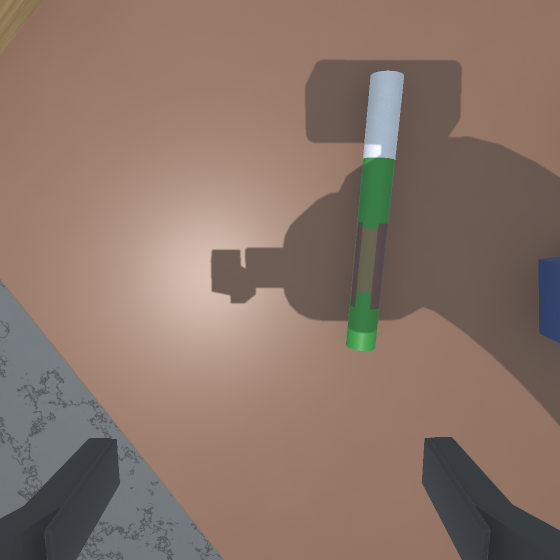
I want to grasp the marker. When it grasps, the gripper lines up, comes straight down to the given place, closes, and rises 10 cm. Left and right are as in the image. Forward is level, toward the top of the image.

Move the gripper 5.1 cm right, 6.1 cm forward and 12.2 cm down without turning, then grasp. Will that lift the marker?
Yes
